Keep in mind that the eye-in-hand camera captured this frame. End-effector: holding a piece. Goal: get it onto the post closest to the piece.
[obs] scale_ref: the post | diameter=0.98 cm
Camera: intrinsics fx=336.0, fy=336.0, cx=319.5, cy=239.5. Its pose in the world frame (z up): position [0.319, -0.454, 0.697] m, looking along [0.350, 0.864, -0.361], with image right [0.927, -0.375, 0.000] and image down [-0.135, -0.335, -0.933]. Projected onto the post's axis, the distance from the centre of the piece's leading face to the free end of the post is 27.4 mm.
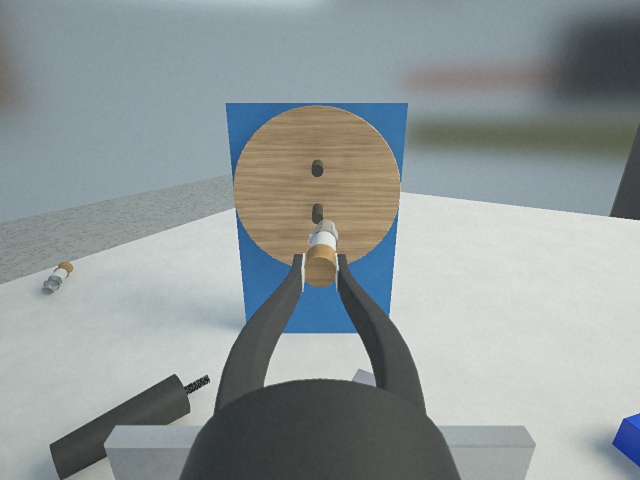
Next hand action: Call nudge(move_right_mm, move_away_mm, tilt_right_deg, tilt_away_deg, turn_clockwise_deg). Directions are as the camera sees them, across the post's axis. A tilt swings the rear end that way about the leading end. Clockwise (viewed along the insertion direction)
nudge(-6.9, 1.4, 4, -1, 0)

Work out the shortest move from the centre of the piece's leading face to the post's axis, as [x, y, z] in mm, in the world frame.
[-6.4, 2.6, -1.5]

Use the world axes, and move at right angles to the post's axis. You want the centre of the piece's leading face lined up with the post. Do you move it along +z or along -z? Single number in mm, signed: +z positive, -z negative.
-1

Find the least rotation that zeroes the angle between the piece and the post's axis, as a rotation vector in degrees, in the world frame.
[-1, 0, 4]
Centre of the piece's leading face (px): x=326, y=227
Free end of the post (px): x=317, y=218
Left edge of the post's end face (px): x=311, y=218
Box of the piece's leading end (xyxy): [317, 219, 335, 236]
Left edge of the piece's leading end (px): x=317, y=227
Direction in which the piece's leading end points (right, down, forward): [0.07, -0.37, 0.93]
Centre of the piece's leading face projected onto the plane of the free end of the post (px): x=325, y=217
